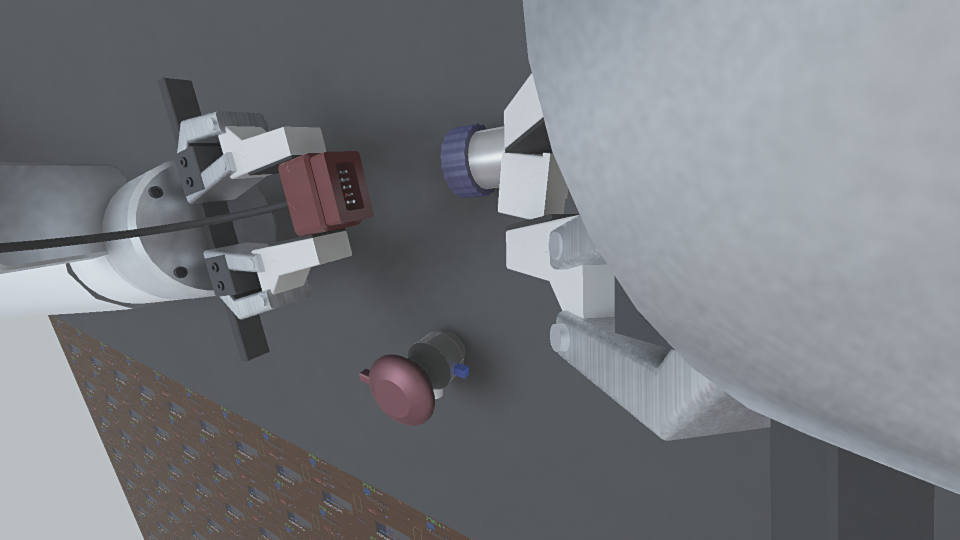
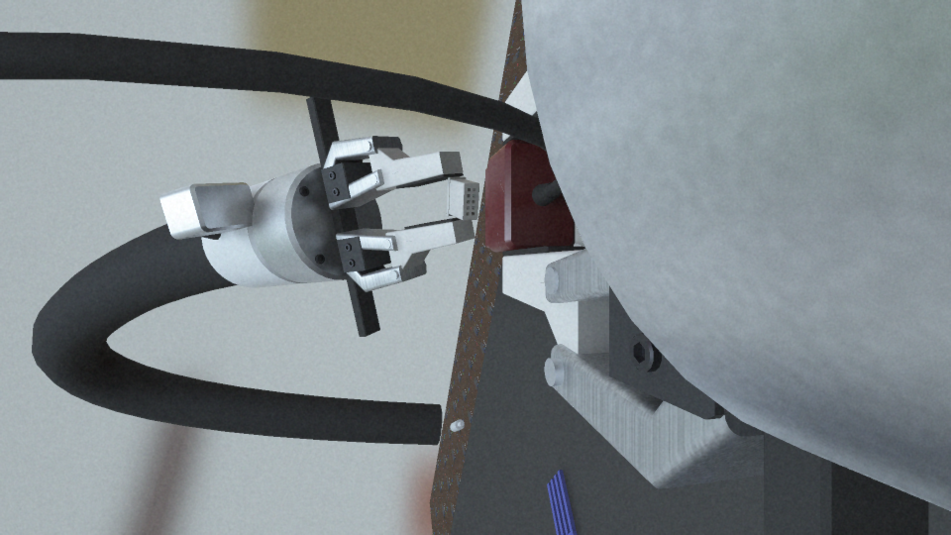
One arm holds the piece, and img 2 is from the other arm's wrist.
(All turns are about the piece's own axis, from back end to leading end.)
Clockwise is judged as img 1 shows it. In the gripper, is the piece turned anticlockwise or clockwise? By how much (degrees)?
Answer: anticlockwise, 7.9°

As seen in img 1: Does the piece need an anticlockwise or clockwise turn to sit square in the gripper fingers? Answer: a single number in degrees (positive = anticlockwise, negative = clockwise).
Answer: -7.9

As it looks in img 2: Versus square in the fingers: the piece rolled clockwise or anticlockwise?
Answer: clockwise

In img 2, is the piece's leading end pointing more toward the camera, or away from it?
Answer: toward
